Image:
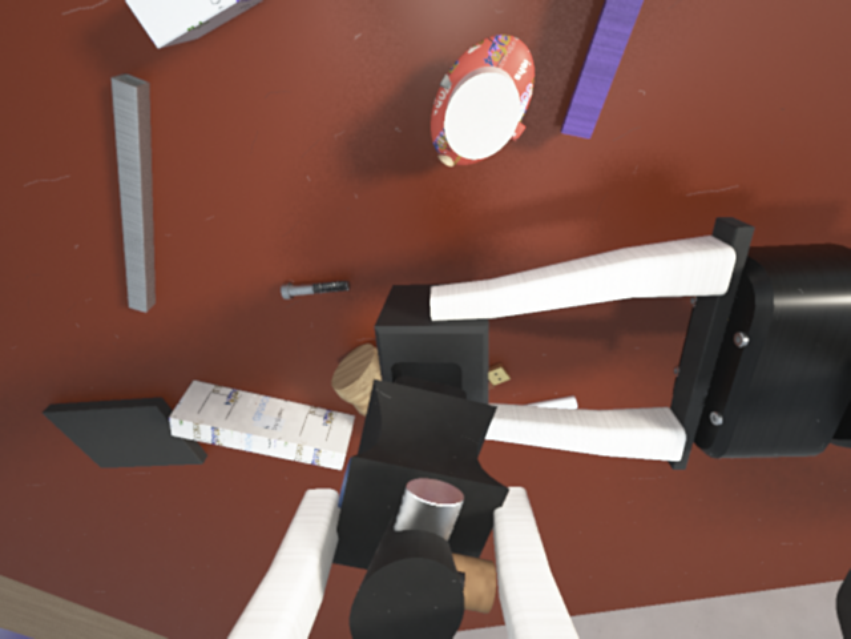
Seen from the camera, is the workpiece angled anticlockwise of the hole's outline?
No
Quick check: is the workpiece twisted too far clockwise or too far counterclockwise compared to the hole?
clockwise
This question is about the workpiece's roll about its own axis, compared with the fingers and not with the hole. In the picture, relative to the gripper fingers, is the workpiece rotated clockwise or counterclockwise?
It's rotated clockwise.
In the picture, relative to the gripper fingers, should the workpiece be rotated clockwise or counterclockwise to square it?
It should be rotated counterclockwise.
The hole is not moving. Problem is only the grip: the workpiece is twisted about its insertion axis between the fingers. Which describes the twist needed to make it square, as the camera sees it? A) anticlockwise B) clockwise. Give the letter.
A
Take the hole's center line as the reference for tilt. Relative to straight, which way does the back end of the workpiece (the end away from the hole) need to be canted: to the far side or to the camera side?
Far side
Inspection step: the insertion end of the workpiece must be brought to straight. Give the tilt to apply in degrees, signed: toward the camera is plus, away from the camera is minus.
2°
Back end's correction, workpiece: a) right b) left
b
